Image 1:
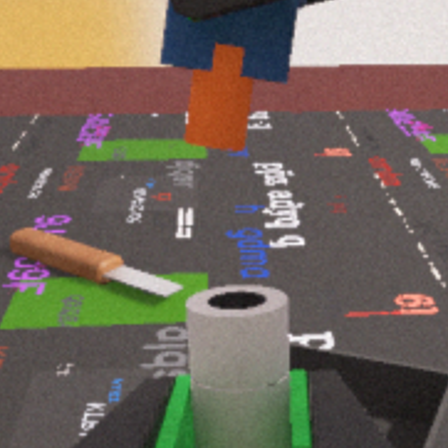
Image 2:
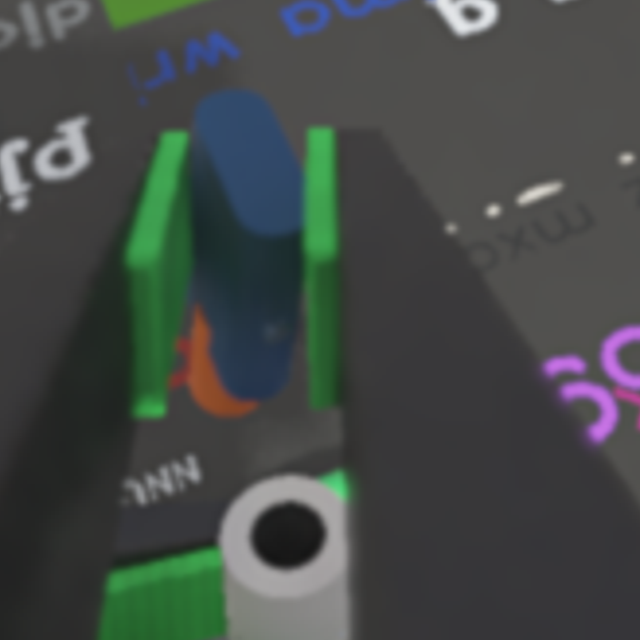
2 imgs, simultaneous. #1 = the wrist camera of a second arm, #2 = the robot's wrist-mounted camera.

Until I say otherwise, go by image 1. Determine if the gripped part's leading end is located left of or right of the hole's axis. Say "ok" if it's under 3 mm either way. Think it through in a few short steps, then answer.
Tip at (214, 146), hole at (237, 300)
Gap along the axis ≈ 19.7 mm
Pushed straight in, it lands at (222, 311)
Its miss has a component of 15.4 px left
Scale that way ≈ 8.3 px/mm
Offset = 15.4 / 8.3 = 1.9 mm
So: ok
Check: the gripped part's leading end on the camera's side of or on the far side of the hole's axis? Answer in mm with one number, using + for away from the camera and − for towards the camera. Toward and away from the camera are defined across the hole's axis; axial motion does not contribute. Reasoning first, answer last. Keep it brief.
Image 1: tip at (214, 146), hole at (237, 300)
Image 2: tip at (229, 382), hole at (288, 534)
Let g be the gap along the axis, d the offset away from image 1's camera, and s the offset to the right in image 1
s ≈ -1.9 mm
In image 1 it looks 17.5 mm out along the axis: 0.95 g + 0.31 d = 17.5
In image 2 it looks -4.5 mm across the axis (right is positive): 0.97 d + 0.26 s = -4.5
Solving: g = 19.8 mm, d = -4.1 mm
So: -4.1
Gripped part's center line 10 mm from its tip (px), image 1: (226, 57)
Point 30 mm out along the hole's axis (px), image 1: (225, 51)
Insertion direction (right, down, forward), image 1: [0.03, 0.97, 0.24]
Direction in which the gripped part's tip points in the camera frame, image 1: [-0.15, 0.98, 0.15]
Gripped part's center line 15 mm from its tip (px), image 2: (241, 274)
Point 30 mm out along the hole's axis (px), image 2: (276, 297)
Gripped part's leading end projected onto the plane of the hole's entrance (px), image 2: (240, 532)
